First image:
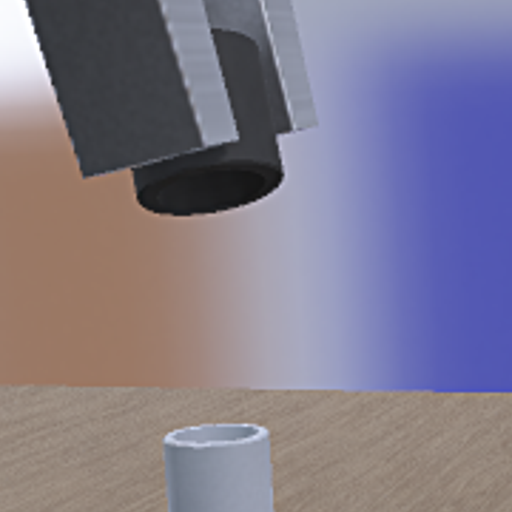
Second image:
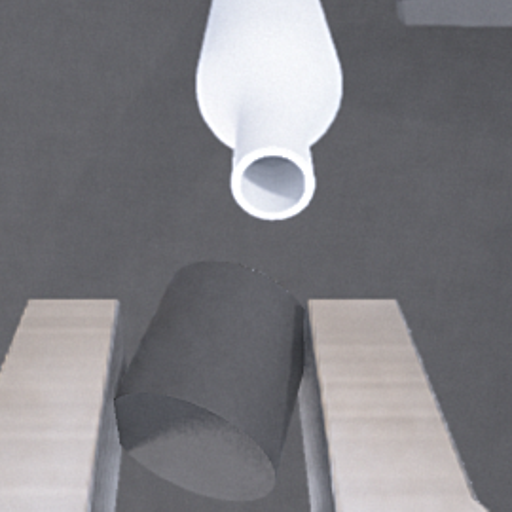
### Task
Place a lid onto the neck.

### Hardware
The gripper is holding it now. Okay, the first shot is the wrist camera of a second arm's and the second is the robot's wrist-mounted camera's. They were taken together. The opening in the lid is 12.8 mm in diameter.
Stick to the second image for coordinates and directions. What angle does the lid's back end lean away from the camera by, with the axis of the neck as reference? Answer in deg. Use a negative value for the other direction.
14
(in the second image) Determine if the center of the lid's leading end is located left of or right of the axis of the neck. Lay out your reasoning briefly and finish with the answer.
Leading end at x=238, y=312, neck at x=273, y=184
Gap along the axis ≈ 28.0 mm
Pushed straight on, it lands at x=242, y=185
Its miss has a component of 30.2 px left
Scale that way ≈ 6.6 px/mm
Offset = 30.2 / 6.6 = 4.6 mm
So: Left
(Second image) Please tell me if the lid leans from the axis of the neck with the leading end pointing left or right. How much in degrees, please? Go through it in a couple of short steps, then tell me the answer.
Leading end at x=238, y=312
10 mm back along its center line: x=209, y=392
If it were straight, that would be at x=235, y=380
The difference has a component of 27.5 px left
At about 9.8 px/mm, that's 27.5 / 9.8 = 2.8 mm
Its back end leans asin(2.8 / 10) = 16° that way, so its leading end points right
So: Right, 16°
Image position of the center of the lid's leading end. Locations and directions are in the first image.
x=211, y=190
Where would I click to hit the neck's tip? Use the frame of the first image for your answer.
x=215, y=433
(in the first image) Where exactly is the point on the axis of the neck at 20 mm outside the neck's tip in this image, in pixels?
x=204, y=262
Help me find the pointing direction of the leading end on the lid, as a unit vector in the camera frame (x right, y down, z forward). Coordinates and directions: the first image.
[0.20, 0.97, -0.16]
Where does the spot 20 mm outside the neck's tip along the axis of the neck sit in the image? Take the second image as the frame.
x=276, y=267
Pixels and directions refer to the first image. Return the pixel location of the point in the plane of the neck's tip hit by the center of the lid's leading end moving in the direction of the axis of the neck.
x=227, y=426
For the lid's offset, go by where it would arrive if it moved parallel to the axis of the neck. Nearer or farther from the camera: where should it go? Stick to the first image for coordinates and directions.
nearer
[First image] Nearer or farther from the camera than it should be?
farther
